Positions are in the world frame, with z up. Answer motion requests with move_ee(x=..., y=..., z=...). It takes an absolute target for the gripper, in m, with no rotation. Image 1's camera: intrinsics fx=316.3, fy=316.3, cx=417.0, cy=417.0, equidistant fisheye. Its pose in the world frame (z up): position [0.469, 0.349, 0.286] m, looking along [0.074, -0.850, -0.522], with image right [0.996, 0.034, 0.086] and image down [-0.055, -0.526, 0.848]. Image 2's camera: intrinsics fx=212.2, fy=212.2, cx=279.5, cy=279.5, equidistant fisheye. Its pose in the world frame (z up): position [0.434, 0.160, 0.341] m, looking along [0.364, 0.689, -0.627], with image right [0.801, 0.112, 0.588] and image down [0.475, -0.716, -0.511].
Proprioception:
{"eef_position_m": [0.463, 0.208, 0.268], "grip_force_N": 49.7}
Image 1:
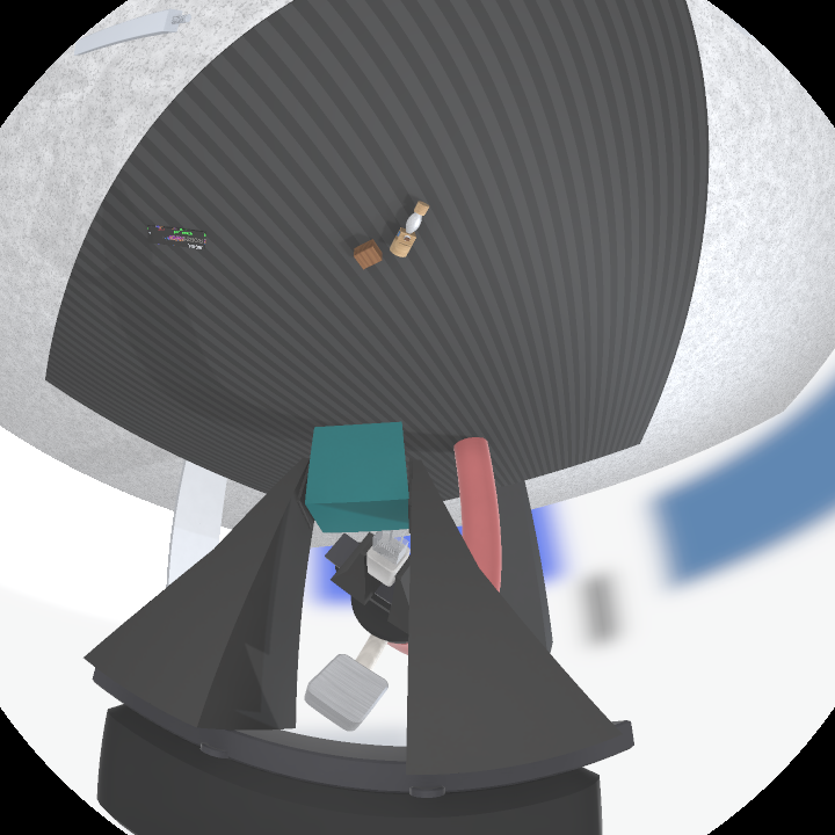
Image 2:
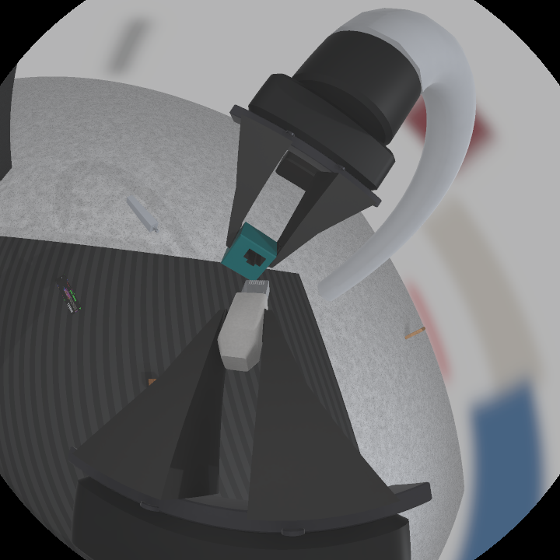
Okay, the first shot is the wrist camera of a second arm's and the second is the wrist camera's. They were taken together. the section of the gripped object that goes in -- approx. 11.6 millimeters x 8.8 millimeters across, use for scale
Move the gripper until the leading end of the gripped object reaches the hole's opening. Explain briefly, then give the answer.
Now at [0.463, 0.208, 0.268]
Move by [-0.004, 0.024, -0.006]
x: 0.463 - 0.004 = 0.459
y: 0.208 + 0.024 = 0.232
z: 0.268 - 0.006 = 0.262
Answer: move_ee(x=0.459, y=0.232, z=0.262)
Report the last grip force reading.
49.7 N
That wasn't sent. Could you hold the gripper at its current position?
move_ee(x=0.463, y=0.208, z=0.268)
